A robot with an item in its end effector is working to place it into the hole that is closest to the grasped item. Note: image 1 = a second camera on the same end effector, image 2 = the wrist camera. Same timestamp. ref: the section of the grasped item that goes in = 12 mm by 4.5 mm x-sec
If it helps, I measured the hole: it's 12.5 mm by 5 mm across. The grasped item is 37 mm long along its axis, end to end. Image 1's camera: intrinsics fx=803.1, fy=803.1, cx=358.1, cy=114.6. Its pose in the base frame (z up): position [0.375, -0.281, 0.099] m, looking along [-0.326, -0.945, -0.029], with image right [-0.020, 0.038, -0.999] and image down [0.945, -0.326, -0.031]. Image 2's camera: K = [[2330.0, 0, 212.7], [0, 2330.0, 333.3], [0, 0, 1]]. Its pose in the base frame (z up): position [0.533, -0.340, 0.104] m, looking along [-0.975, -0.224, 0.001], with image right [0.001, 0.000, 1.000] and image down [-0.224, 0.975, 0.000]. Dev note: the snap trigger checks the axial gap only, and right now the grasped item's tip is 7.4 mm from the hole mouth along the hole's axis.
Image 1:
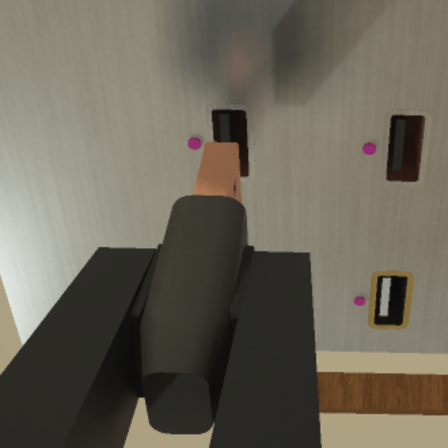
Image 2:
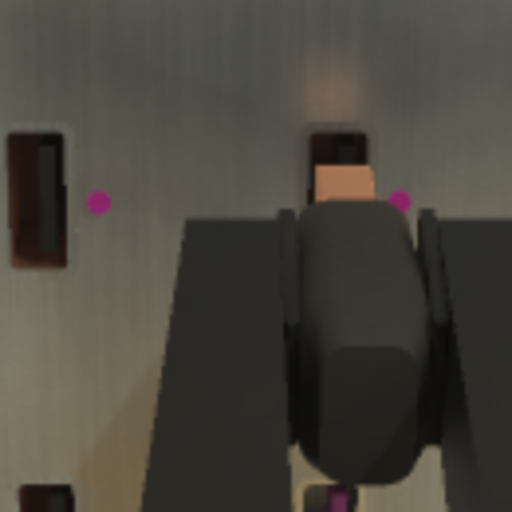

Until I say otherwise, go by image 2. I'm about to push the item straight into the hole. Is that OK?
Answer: Yes. It's lined up and straight, so slide it straight in.

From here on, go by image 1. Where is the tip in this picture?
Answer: [224, 175]

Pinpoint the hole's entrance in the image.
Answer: [230, 143]

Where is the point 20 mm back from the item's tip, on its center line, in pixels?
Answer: [202, 282]

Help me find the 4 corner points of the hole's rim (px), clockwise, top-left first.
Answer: [211, 108], [246, 109], [249, 176], [216, 175]

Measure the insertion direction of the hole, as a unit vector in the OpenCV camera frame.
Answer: [-0.01, -0.58, 0.81]

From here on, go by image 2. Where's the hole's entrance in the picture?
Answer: [337, 201]

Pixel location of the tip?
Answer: [341, 232]

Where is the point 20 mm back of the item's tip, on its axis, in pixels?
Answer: [355, 323]

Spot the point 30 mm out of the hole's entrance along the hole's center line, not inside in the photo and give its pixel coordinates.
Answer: [357, 334]

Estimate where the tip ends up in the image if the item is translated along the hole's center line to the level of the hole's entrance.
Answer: [337, 203]

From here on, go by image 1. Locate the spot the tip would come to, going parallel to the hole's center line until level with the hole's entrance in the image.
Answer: [230, 143]
